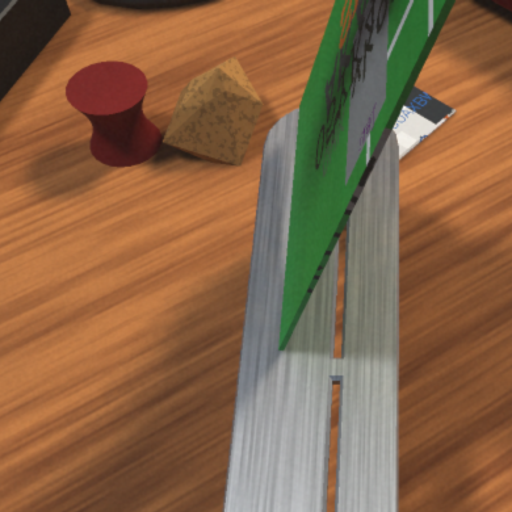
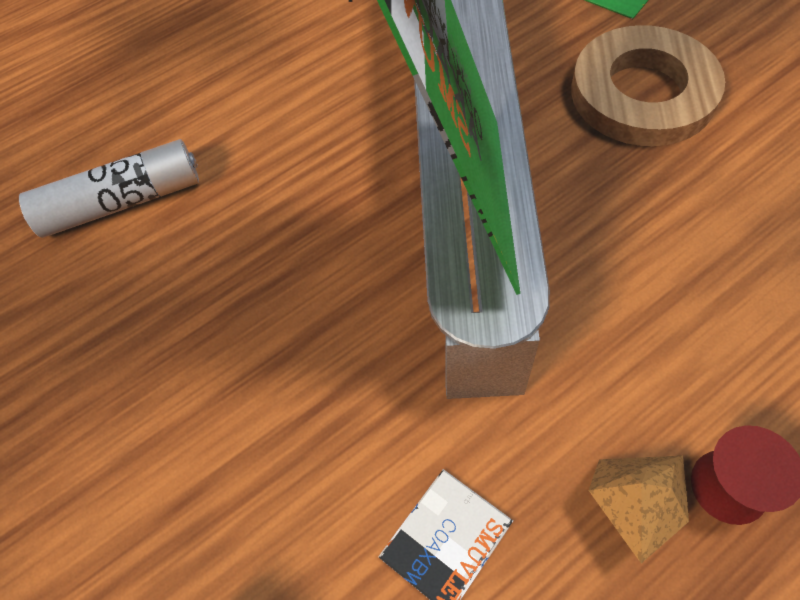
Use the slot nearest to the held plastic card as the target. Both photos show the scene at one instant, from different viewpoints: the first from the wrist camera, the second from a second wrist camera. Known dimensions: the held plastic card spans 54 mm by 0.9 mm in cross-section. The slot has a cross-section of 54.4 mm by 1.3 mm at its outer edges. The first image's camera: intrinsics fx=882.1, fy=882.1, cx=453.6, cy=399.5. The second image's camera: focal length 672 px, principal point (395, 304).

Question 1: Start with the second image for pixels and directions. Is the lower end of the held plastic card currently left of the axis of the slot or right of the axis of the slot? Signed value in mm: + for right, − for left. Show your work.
Tip at (506, 200), slot at (466, 209)
Gap along the axis ≈ 3.1 mm
Pushed straight in, it lands at (505, 208)
Its miss has a component of 38.4 px right
Scale that way ≈ 4.25 px/mm
Offset = 38.4 / 4.25 = 9.0 mm
Final answer: 9.0
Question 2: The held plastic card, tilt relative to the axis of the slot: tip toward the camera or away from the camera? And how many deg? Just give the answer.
3° toward
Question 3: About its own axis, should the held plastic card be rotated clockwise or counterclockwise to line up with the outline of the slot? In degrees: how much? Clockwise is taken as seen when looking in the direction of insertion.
0°
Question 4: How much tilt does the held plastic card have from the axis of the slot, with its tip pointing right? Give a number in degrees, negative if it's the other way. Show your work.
Tip at (506, 200)
50 mm back along its center line: (430, 18)
If it were straight, that would be at (529, 17)
The difference has a component of 99.0 px left
At about 5.85 px/mm, that's 99.0 / 5.85 = 16.9 mm
Its top leans asin(16.9 / 50) = 20° that way, so its tip points right
Final answer: 20
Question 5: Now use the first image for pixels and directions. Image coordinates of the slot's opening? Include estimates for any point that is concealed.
(342, 234)
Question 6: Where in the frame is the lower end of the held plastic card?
(291, 220)
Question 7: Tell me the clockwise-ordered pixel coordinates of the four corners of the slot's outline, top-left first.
(343, 135), (350, 135), (341, 351), (333, 351)
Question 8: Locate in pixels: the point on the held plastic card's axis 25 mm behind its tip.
(326, 132)
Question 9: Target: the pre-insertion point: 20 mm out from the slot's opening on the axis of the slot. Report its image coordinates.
(335, 154)
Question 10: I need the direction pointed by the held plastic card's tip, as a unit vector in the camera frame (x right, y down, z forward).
[-0.38, 0.39, 0.84]
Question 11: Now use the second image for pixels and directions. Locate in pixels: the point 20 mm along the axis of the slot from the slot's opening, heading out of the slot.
(469, 152)
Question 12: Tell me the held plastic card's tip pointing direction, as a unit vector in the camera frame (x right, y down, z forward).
[0.39, 0.53, 0.76]
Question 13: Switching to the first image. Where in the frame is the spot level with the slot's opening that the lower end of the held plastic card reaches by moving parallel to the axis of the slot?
(293, 231)
